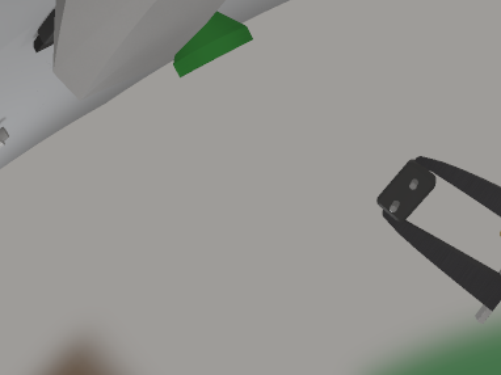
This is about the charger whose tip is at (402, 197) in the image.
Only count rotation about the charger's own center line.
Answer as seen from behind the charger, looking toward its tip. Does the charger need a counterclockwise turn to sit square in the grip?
no
